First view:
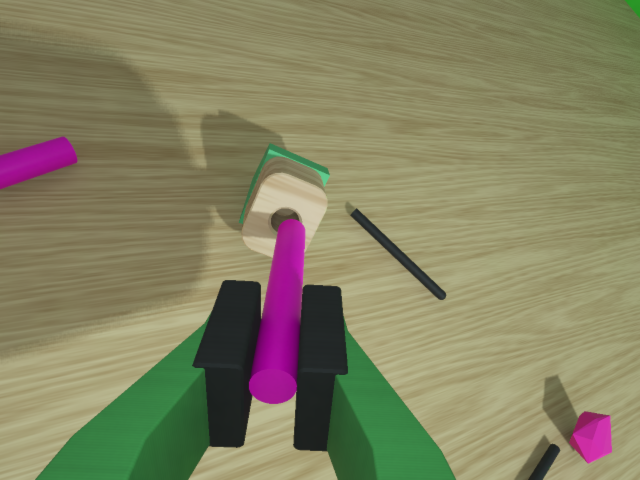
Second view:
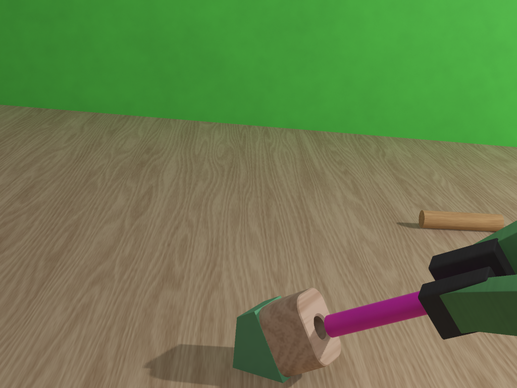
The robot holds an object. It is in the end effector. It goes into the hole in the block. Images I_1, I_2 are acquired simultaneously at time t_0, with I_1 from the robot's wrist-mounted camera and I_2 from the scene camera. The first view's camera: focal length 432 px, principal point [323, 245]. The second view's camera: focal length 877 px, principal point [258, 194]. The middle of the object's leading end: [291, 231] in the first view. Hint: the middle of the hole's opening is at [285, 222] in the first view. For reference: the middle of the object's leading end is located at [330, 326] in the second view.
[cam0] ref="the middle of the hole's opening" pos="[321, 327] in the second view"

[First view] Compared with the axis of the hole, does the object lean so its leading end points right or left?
right
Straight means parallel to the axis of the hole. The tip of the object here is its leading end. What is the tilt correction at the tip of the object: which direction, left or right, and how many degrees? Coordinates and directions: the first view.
Left, 5°
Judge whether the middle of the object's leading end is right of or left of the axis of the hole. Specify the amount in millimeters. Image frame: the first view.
right, 2.2 mm
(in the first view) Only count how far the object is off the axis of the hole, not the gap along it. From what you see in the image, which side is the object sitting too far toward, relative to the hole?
The right
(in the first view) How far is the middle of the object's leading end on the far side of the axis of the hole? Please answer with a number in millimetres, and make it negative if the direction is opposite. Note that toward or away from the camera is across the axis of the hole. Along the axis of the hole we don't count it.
+2.6
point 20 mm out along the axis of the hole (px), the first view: [286, 248]
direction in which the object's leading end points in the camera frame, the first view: [-0.01, -0.46, 0.89]
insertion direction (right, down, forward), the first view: [-0.09, -0.46, 0.88]
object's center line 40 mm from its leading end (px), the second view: [410, 305]
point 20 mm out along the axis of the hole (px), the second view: [361, 314]
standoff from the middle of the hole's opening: 2.6 mm
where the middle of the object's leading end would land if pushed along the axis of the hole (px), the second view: [325, 327]
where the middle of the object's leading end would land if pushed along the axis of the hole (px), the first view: [291, 228]
